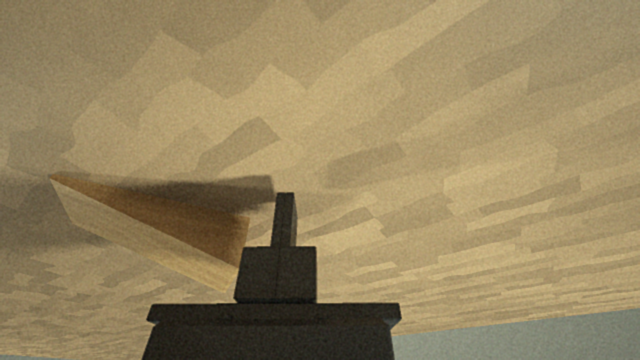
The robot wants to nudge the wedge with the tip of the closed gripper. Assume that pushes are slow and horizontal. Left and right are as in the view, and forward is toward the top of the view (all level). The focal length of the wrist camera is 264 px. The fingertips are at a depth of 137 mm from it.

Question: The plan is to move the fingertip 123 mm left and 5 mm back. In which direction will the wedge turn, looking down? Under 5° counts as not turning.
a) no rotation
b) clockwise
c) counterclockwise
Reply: c
